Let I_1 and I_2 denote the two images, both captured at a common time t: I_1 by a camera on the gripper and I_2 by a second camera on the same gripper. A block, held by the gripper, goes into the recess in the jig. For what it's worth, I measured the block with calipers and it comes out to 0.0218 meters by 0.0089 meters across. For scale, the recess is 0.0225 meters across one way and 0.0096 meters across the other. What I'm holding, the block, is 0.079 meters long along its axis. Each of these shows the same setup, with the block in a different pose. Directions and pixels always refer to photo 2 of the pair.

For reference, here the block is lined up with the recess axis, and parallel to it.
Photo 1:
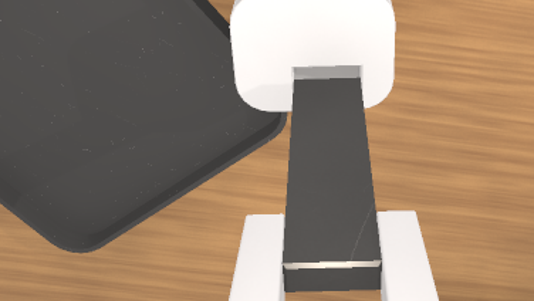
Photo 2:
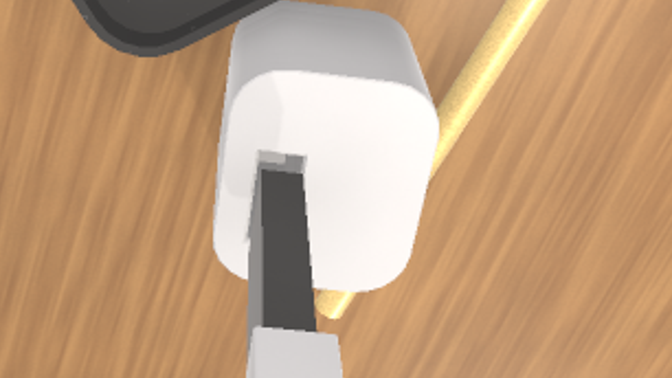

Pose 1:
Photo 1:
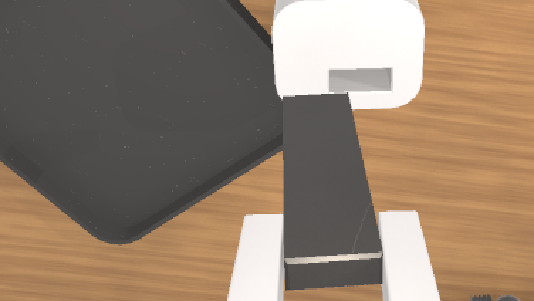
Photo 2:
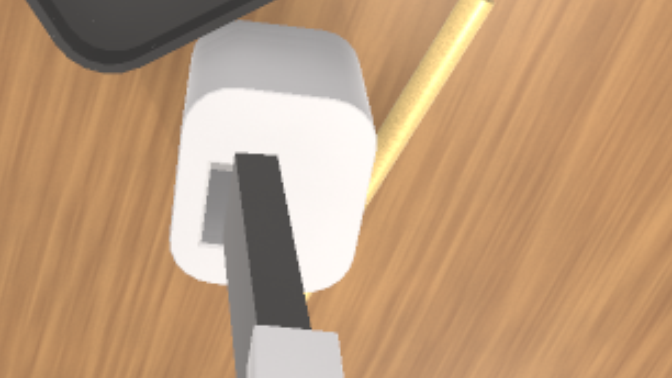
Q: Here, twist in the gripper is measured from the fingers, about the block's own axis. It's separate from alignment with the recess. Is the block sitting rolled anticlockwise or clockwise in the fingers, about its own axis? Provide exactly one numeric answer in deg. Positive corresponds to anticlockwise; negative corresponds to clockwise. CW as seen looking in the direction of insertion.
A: 0
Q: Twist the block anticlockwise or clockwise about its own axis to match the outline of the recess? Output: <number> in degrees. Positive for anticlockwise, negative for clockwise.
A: 0
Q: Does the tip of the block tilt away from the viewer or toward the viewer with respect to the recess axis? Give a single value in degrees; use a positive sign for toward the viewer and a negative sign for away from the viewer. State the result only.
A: 4
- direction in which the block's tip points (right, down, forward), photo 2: [-0.10, -0.51, 0.86]

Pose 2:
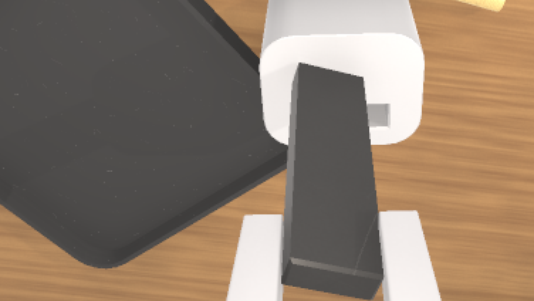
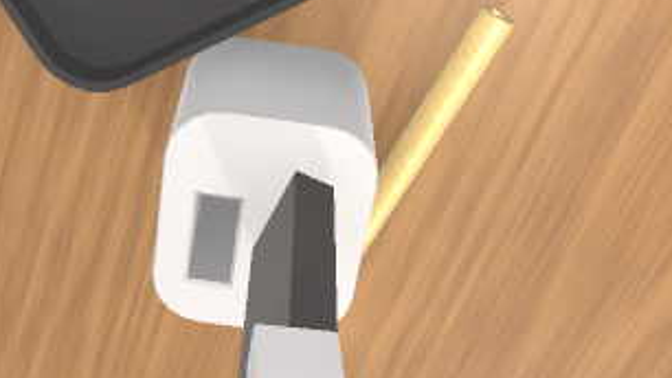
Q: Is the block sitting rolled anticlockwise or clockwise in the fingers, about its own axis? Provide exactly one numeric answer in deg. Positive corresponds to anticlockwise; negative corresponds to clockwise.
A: -17
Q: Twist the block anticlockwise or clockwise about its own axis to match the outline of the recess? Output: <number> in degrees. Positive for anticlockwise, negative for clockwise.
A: 17
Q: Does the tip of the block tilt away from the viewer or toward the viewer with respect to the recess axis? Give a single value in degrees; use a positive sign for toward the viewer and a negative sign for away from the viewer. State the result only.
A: 0
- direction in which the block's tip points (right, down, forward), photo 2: [0.05, -0.44, 0.90]
